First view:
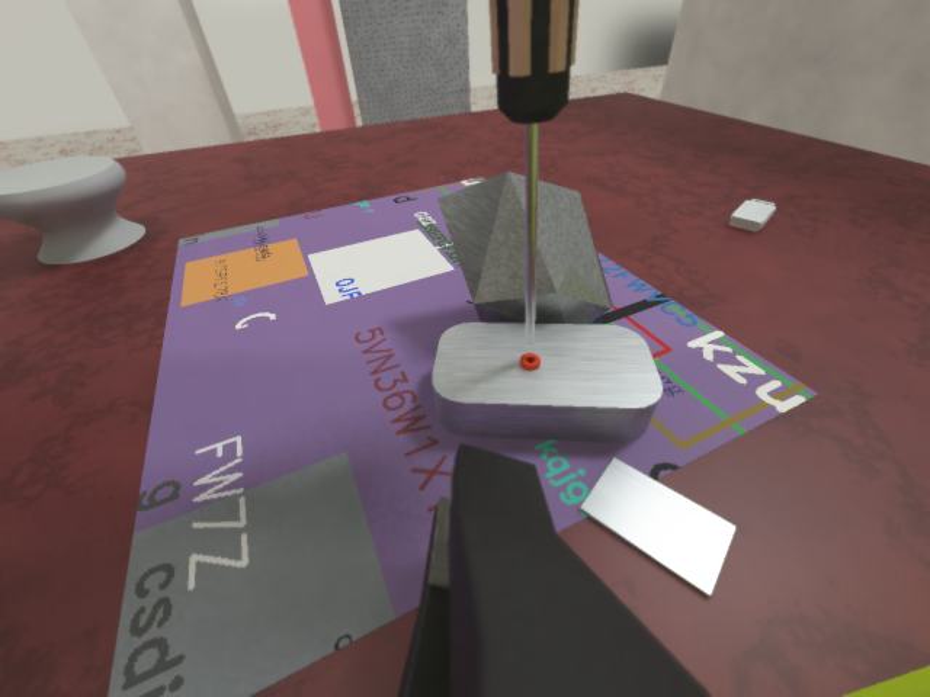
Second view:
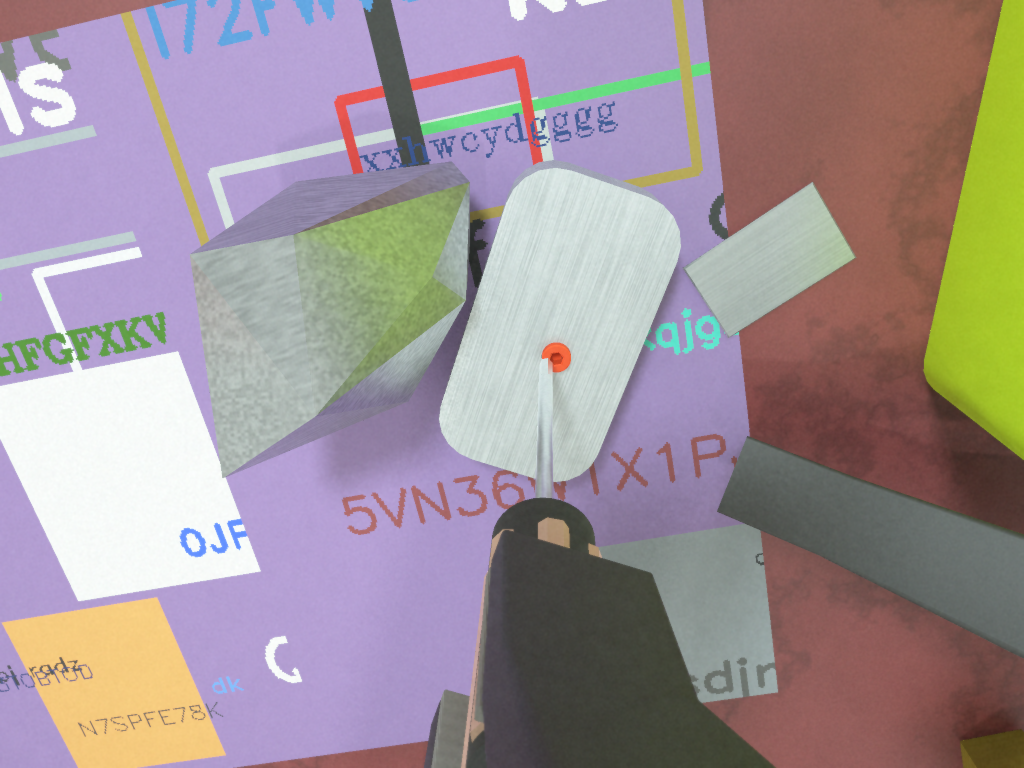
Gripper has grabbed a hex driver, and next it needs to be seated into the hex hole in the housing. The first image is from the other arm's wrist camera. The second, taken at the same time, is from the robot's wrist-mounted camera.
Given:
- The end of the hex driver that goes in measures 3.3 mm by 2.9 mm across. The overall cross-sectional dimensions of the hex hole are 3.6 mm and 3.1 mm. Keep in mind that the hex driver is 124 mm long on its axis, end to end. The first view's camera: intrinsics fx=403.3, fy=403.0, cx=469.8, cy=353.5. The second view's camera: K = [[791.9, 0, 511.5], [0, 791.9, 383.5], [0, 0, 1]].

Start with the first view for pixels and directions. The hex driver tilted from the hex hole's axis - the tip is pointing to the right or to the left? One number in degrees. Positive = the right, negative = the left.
+3
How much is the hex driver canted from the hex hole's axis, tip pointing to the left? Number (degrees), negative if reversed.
-3
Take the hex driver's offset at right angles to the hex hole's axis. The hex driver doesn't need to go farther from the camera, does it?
No, it doesn't.
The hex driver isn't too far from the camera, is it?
Yes, it is.
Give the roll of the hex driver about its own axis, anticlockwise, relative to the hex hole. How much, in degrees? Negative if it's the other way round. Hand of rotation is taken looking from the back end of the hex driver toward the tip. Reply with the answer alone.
0
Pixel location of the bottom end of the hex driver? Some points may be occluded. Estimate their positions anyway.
(530, 343)
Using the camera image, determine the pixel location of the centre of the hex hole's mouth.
(530, 359)
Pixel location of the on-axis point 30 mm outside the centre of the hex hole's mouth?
(536, 289)
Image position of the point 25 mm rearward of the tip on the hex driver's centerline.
(530, 284)
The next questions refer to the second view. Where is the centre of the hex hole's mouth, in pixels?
(556, 359)
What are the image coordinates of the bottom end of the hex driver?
(546, 363)
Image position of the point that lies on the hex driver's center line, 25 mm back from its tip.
(545, 407)
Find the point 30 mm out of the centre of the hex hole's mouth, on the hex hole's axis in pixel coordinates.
(559, 404)
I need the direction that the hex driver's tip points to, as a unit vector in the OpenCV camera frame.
[0.04, -0.41, 0.91]
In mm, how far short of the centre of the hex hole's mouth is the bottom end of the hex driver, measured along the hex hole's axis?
5.0 mm
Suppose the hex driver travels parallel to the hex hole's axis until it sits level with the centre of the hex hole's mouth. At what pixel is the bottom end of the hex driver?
(545, 356)
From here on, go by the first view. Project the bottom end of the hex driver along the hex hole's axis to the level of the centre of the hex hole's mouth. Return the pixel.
(529, 353)
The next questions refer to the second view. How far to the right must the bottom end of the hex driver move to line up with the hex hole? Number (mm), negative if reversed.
+2.7
